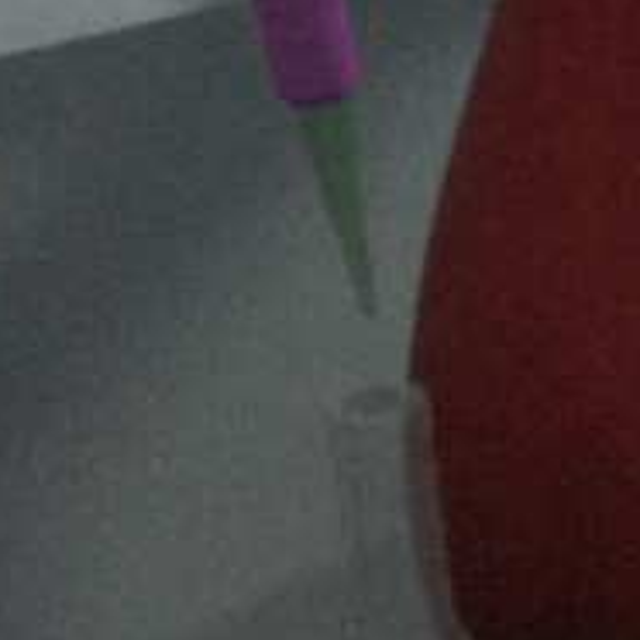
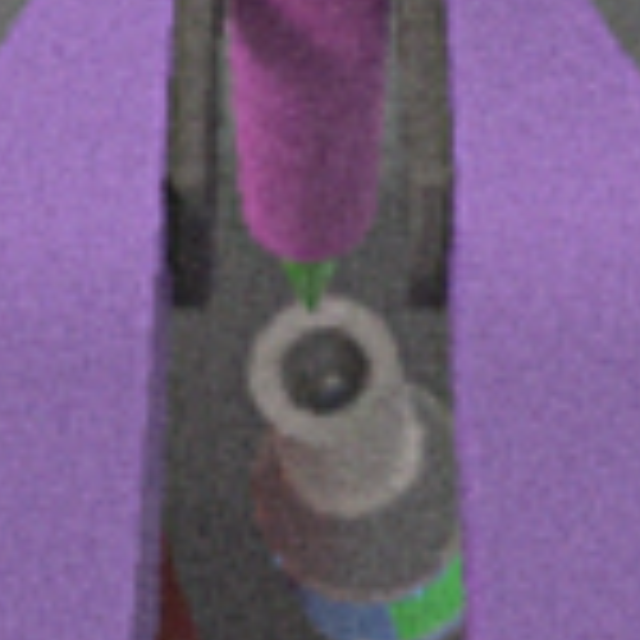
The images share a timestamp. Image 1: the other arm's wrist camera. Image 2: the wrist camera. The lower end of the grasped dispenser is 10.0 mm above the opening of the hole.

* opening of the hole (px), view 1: (374, 400)
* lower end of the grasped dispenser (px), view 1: (371, 317)
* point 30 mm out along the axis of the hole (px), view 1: (338, 118)
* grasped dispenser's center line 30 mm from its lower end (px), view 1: (304, 25)
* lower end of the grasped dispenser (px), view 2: (309, 304)
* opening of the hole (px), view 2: (324, 370)
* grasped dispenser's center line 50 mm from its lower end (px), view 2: (309, 43)
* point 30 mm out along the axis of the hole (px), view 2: (281, 244)
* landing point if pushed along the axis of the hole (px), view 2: (322, 343)
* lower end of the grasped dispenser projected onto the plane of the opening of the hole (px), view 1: (382, 408)
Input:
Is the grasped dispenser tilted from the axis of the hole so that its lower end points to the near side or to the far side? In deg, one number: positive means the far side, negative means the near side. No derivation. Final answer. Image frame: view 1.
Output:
1
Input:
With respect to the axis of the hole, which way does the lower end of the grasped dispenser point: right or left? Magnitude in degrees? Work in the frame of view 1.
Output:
right, 5°
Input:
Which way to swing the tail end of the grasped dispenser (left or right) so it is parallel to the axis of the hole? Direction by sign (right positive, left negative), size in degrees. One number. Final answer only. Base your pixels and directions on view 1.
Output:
5
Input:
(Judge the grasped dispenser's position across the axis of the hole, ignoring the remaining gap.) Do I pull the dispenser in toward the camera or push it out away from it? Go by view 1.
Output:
Push it out away from the camera, 1.8 mm.
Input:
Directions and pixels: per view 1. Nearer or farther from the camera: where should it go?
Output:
farther
